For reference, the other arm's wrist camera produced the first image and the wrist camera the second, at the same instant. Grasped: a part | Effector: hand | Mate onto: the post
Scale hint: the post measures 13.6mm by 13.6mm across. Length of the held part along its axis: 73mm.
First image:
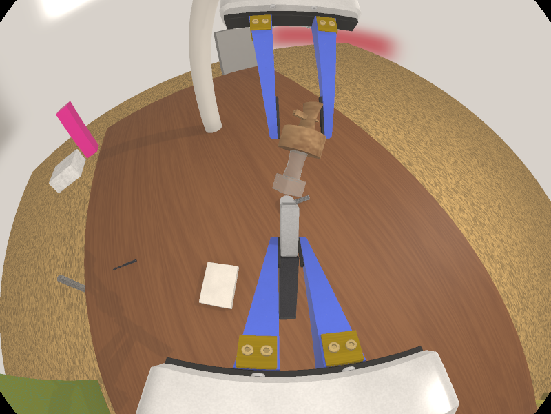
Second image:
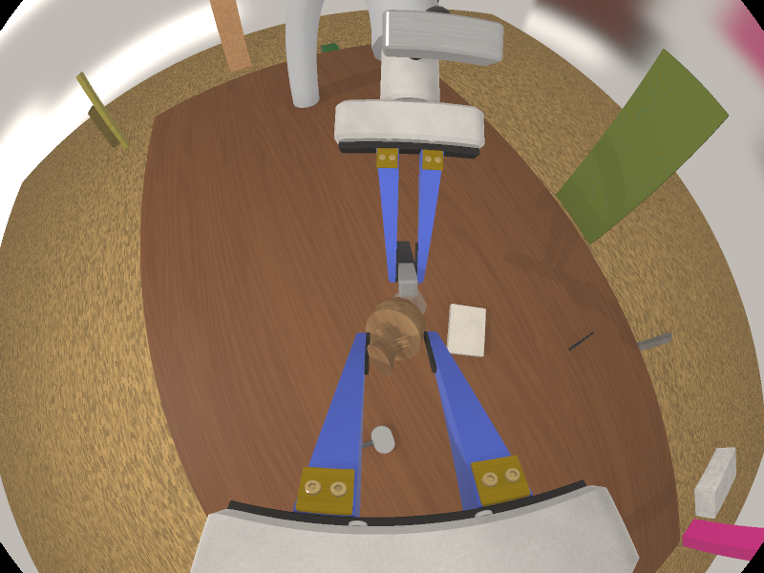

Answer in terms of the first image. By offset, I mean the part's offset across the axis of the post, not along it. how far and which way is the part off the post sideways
2.1 mm left
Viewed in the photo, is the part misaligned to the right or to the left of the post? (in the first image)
Left
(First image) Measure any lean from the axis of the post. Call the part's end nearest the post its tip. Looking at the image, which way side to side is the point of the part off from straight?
Left
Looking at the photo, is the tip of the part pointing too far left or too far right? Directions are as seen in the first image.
It's pointing too far left.
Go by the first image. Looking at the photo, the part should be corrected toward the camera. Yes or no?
Yes
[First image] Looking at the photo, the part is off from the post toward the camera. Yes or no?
No
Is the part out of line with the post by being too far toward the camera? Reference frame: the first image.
No
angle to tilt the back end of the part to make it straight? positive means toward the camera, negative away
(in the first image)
+2°
